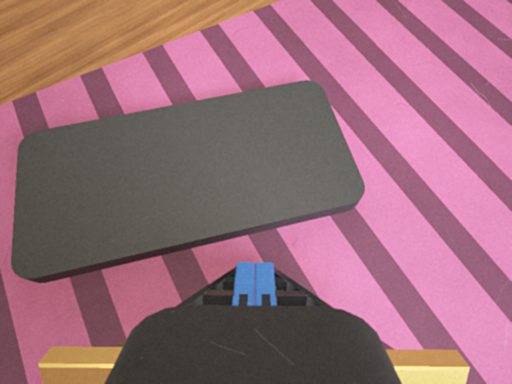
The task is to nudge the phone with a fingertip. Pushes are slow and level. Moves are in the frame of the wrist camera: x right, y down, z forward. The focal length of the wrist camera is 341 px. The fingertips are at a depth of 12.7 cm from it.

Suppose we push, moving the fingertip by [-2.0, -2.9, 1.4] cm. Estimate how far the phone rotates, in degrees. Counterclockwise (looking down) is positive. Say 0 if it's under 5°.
0

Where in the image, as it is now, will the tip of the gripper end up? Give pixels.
[205, 195]

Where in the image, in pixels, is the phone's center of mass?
[188, 170]

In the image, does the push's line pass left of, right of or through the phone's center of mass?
Through it
